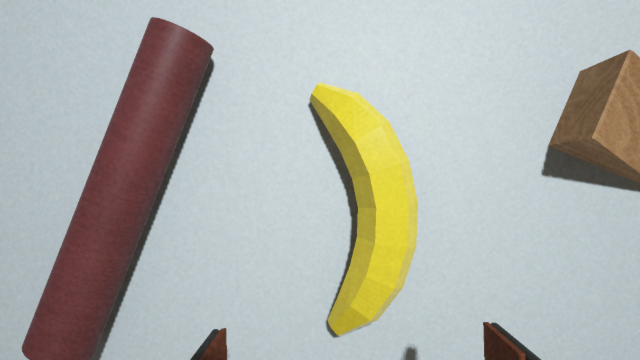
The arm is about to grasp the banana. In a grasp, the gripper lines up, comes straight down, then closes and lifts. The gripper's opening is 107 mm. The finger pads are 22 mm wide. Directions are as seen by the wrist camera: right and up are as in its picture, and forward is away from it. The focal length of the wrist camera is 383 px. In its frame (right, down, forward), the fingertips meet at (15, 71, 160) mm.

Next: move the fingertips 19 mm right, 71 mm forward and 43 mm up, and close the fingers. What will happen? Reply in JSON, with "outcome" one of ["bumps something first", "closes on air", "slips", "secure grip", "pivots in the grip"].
{"outcome": "secure grip"}
